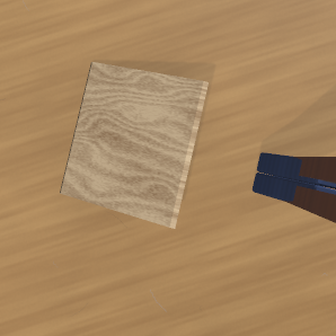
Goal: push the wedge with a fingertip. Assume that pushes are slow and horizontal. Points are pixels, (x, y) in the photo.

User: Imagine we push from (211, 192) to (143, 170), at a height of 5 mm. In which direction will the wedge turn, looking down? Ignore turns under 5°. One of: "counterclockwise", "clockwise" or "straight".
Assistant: clockwise
